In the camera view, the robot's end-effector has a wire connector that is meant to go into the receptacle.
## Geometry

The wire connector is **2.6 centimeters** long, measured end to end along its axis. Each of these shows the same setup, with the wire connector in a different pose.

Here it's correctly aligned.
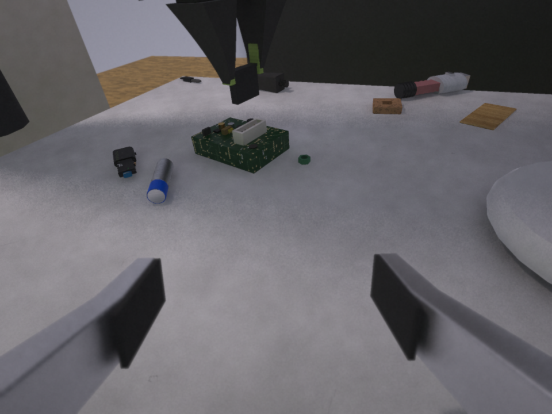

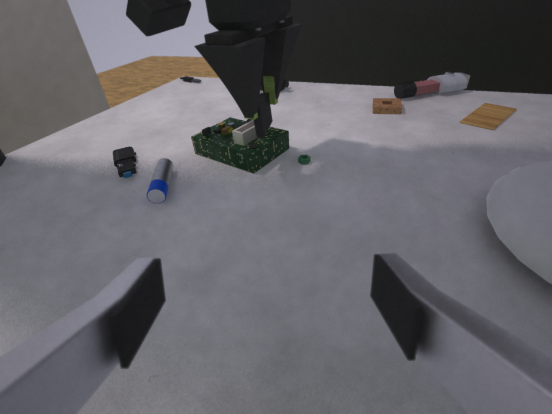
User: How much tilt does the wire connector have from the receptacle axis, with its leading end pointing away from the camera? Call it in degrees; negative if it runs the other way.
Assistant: 3

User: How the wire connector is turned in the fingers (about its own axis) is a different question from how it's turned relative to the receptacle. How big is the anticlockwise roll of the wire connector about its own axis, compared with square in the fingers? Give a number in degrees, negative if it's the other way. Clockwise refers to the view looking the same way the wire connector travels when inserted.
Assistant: 13

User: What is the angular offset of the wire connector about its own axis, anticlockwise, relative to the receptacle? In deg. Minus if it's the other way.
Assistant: 22
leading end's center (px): [264, 128]
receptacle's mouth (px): [249, 125]

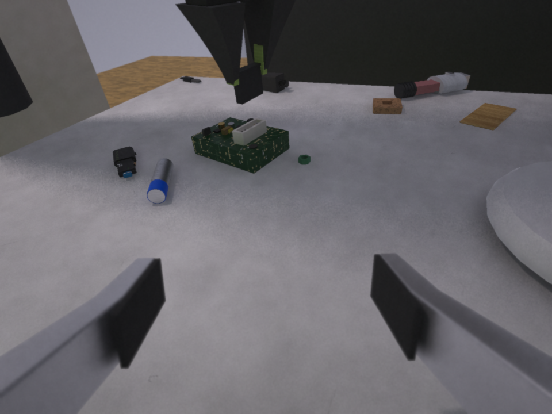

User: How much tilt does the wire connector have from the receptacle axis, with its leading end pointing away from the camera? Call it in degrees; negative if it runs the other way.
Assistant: 3

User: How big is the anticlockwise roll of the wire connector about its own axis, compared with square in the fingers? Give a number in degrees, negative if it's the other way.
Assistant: 0

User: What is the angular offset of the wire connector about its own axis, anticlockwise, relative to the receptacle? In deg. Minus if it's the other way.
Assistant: -2
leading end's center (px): [250, 98]
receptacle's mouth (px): [249, 125]
